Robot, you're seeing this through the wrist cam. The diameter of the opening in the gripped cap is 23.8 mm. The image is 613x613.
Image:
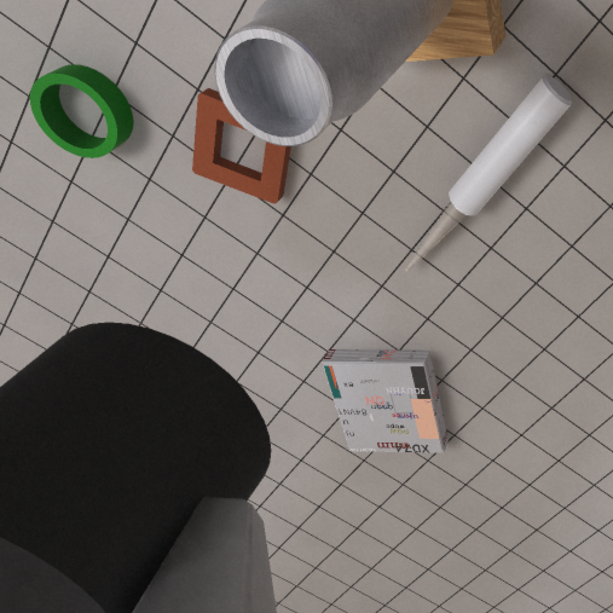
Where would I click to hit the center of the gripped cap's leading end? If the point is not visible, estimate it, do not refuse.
[162, 417]
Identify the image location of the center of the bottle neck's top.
[273, 89]
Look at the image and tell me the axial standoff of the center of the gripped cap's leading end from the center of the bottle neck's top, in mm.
80 mm
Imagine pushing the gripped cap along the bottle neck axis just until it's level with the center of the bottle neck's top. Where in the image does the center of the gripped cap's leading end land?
[359, 169]
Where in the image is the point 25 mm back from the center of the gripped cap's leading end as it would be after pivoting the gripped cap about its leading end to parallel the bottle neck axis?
[38, 573]
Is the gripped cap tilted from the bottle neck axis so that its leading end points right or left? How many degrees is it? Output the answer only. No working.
right, 4°
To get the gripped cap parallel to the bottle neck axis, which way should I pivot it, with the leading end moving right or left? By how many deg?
left, 4°
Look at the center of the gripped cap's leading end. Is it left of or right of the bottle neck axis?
right
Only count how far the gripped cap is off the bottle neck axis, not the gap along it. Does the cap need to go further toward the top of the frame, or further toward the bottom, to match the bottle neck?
Further toward the top
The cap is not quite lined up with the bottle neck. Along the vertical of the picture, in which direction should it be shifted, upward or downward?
Upward
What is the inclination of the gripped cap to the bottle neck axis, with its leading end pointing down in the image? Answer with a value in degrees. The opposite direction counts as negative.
1
